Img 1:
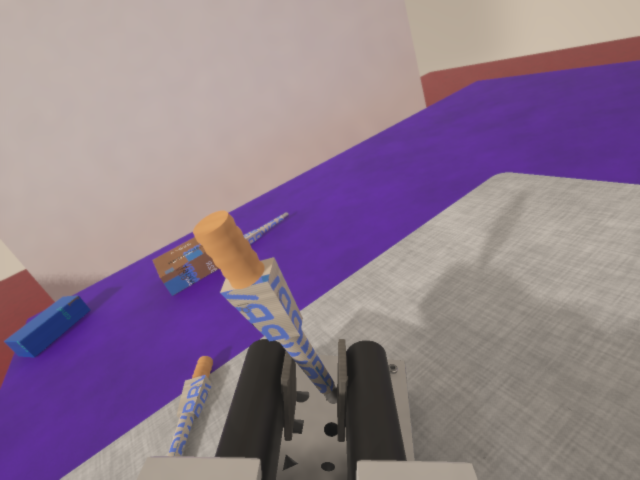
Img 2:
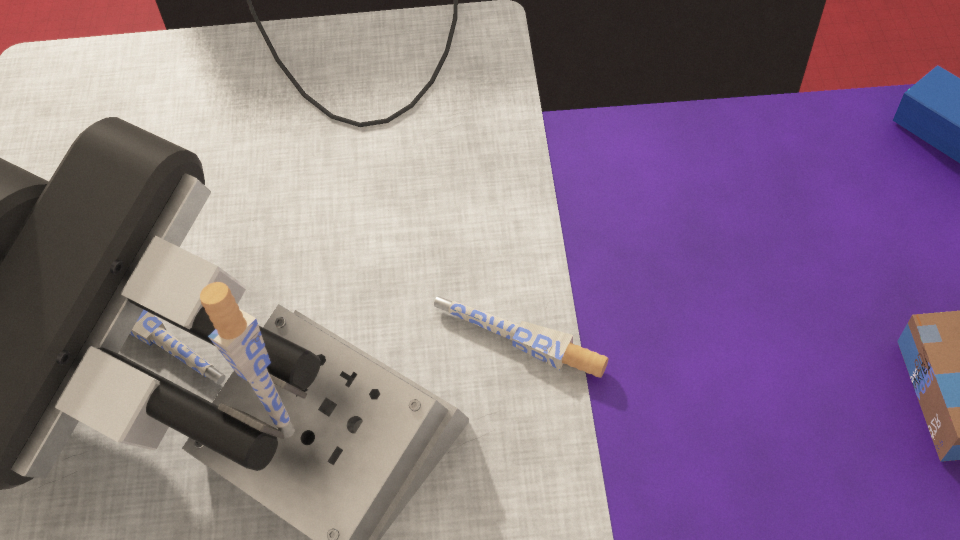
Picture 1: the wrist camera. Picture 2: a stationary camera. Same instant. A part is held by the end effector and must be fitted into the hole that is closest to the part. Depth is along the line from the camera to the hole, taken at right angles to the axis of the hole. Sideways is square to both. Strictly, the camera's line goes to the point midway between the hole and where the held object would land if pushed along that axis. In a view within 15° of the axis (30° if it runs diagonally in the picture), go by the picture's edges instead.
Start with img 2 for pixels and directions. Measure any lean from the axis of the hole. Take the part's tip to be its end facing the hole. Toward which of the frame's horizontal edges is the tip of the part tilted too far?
Toward the bottom edge
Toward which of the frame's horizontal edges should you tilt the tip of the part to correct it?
Toward the top edge
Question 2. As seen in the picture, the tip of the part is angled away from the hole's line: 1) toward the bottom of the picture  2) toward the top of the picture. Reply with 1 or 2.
1
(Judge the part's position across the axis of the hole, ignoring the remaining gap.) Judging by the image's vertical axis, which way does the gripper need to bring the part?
Up
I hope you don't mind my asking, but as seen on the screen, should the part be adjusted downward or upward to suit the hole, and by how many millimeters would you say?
Upward, 1.2 mm
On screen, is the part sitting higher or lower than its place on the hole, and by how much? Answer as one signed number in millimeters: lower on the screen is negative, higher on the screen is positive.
-1.2 mm
